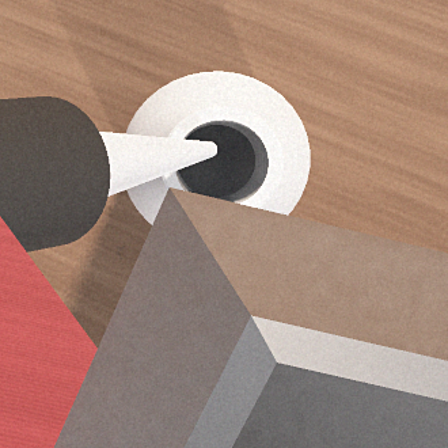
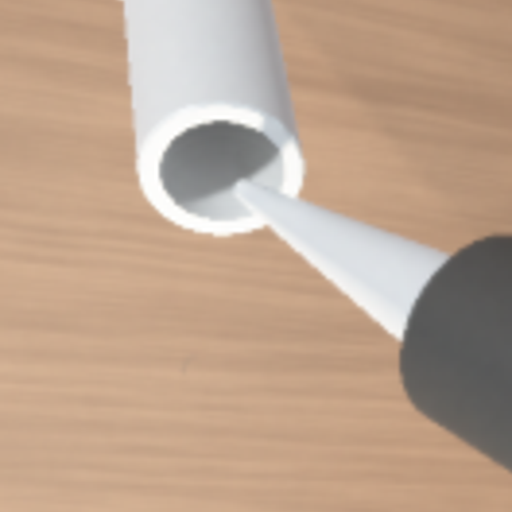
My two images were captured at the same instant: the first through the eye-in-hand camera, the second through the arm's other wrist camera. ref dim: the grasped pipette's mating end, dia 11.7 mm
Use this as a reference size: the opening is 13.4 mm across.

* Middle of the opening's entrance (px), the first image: (221, 163)
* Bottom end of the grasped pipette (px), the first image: (210, 149)
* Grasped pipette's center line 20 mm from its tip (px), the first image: (133, 159)
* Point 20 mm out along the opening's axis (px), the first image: (224, 165)
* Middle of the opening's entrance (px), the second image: (223, 172)
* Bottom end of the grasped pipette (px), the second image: (243, 189)
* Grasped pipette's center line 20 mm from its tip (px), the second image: (355, 256)
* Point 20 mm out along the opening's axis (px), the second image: (239, 289)
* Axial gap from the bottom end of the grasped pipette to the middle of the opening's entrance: 1 mm
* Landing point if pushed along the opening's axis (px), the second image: (242, 185)
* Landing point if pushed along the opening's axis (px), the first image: (210, 149)
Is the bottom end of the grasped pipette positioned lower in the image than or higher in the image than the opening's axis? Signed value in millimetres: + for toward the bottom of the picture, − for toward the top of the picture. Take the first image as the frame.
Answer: -2
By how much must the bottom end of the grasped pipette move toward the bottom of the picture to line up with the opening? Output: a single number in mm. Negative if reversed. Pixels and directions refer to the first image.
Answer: 2
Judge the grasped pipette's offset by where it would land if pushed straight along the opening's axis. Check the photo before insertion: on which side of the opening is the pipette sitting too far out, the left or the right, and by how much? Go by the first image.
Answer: The left, 2 mm
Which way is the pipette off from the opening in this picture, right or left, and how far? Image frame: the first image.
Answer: Left, 2 mm
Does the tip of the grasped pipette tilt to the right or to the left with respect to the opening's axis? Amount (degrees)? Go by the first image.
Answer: Right, 32°
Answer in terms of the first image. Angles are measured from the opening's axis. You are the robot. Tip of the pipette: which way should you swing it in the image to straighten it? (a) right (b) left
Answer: b
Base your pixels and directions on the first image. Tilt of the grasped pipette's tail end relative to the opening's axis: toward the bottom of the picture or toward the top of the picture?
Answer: Down
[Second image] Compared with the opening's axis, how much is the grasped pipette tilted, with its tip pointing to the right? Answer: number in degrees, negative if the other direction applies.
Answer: -31
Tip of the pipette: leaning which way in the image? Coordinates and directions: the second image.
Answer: Left
